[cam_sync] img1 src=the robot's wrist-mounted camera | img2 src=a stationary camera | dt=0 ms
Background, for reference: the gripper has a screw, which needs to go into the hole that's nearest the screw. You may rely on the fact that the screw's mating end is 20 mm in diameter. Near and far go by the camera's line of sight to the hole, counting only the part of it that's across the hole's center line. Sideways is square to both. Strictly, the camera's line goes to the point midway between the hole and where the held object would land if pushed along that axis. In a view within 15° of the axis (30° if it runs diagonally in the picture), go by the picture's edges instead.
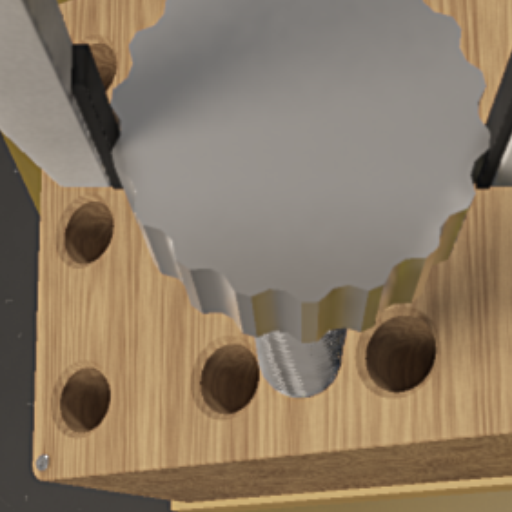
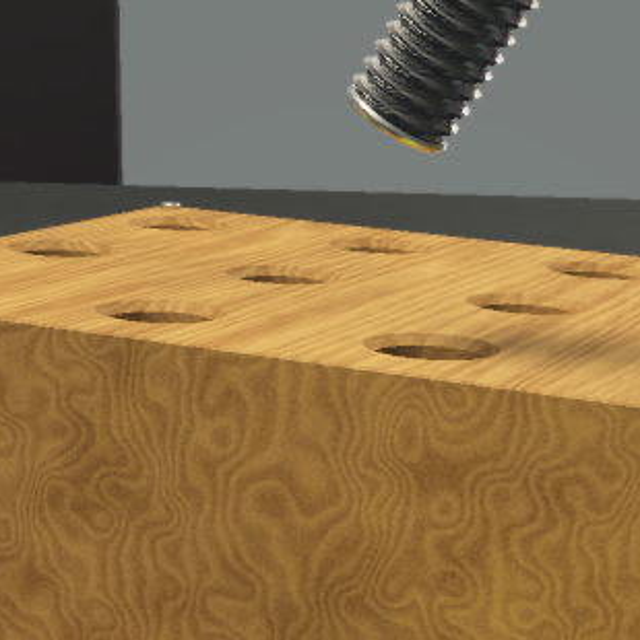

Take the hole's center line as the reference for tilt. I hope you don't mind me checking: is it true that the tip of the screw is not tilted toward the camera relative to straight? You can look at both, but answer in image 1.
Yes
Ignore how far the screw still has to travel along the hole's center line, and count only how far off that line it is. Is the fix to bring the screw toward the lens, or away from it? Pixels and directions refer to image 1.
Toward the lens, 1.0 mm.
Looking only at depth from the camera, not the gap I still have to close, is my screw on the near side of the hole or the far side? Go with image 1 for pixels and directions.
It's on the far side.
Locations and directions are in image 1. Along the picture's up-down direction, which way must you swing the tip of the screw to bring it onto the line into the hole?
Upward
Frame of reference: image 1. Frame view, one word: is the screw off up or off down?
down
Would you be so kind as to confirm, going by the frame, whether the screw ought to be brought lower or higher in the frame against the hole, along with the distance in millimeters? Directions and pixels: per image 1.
Higher, 10.8 mm
